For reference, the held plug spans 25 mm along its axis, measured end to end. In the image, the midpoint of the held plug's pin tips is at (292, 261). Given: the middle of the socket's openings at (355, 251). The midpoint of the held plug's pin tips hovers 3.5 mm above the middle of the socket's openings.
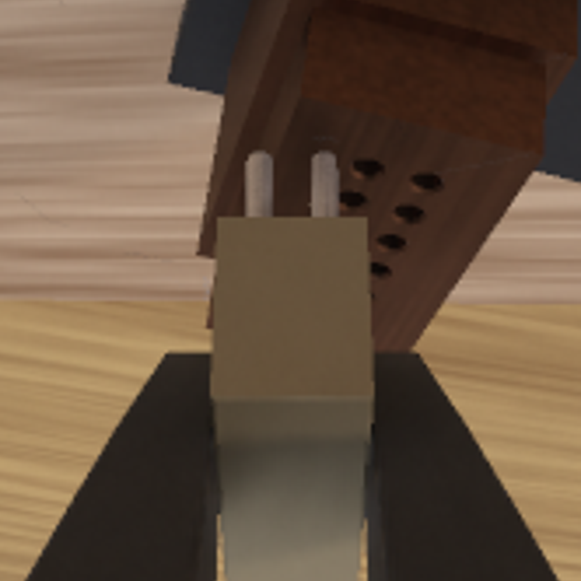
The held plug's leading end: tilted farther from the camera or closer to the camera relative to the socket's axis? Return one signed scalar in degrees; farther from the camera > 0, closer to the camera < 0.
8
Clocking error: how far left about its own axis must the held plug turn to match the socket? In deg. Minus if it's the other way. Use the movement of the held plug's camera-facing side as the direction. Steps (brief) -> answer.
Across its leading end, its midline runs from (250, 261) to (333, 261)
Matched to the socket, that would run from (251, 255) to (331, 267)
So it's rolled about 14° left
Answer: -14
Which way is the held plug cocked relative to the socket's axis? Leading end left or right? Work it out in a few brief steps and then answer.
Leading end at (292, 261)
20 mm back along its center line: (292, 459)
If it were straight, that would be at (262, 473)
The difference has a component of 27.5 px right
At about 12.63 px/mm, that's 27.5 / 12.63 = 2.2 mm
Its back end leans asin(2.2 / 20) = 6° that way, so its leading end points left
Answer: Left
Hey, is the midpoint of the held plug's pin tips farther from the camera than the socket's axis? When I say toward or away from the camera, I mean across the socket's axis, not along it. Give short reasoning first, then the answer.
Leading end at (292, 261), socket at (355, 251)
Gap along the axis ≈ 3.5 mm
Pushed straight in, it lands at (296, 227)
Its miss has a component of 16.9 px closer to the camera
Scale that way ≈ 5.99 px/mm
Offset = 16.9 / 5.99 = 2.8 mm
Answer: No
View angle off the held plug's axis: 51 degrees
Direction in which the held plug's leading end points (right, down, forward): [0.00, -0.79, 0.62]
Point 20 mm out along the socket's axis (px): (332, 456)
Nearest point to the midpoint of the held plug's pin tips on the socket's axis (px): (352, 285)
